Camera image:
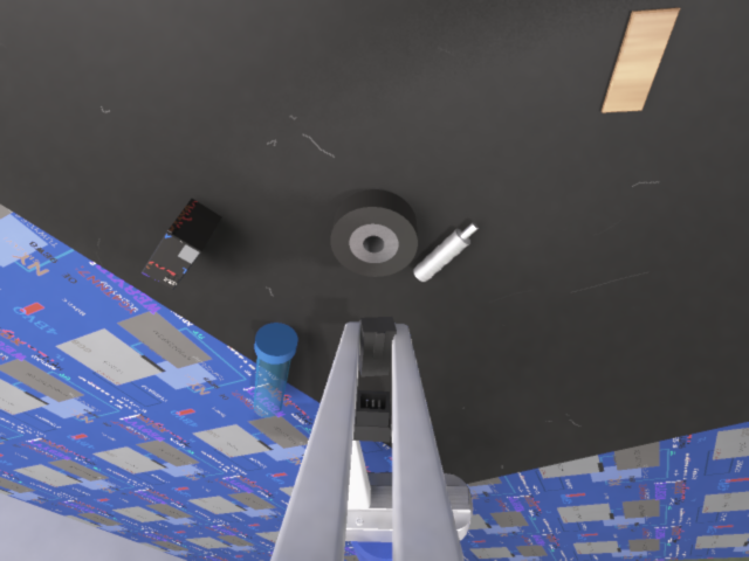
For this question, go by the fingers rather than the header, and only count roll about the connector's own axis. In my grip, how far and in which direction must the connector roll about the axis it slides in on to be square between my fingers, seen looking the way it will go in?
11° clockwise
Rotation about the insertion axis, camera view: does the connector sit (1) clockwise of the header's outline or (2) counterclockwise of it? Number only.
2
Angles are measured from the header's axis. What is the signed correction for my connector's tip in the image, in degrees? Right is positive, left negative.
3°
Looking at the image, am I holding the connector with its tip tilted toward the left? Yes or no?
Yes
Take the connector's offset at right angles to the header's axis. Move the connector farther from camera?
Yes
